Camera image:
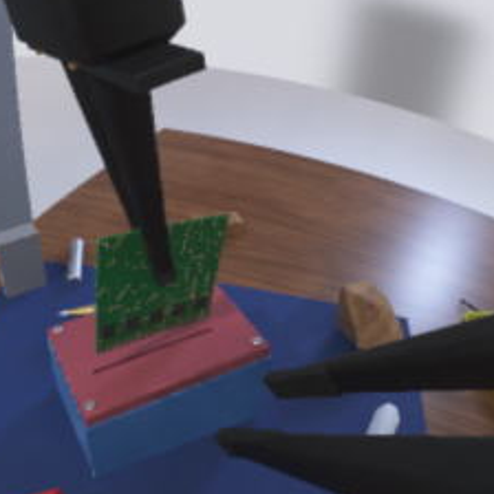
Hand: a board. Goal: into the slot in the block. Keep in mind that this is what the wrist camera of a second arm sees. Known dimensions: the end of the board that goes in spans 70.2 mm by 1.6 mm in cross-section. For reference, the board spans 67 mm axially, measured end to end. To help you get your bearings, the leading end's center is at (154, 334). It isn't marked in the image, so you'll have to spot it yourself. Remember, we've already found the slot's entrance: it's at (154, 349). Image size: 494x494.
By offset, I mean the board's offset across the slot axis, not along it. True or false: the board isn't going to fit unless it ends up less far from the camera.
True
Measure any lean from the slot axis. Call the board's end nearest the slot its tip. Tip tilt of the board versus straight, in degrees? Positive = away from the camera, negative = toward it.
-3°
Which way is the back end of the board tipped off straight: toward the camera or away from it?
The back end is tipped away from the camera.
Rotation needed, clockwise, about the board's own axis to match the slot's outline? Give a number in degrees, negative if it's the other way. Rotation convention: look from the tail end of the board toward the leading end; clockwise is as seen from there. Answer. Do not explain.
8
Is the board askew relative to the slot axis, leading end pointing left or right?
Left
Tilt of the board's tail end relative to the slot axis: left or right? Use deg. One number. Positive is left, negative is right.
-9
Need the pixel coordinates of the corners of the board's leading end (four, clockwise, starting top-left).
(97, 352), (204, 317), (205, 319), (99, 354)
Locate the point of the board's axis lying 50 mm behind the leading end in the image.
(163, 255)
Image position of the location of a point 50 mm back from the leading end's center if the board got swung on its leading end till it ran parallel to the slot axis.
(146, 259)
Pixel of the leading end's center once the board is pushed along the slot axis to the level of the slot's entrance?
(155, 346)
